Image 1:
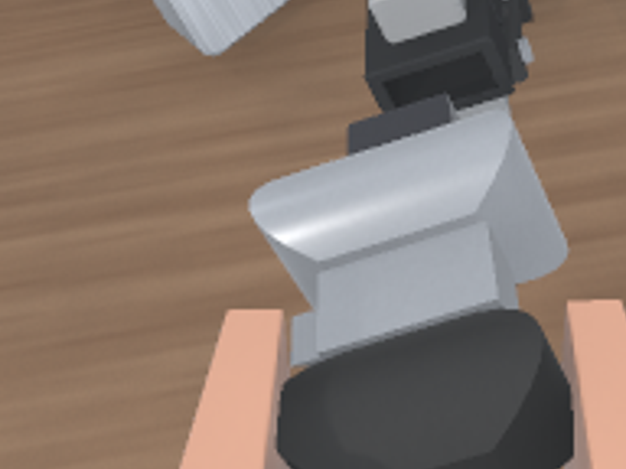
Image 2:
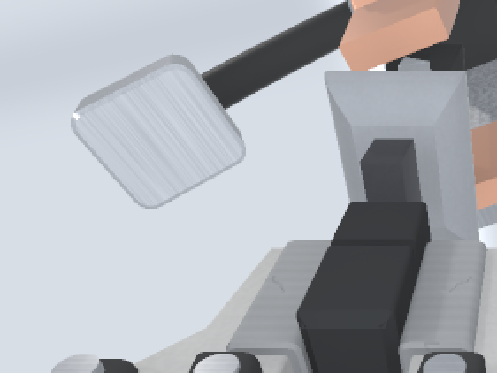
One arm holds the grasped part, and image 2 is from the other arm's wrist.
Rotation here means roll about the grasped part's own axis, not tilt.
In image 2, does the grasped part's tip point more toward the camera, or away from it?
Toward

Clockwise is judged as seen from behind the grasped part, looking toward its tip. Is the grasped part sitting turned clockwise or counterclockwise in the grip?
Counterclockwise
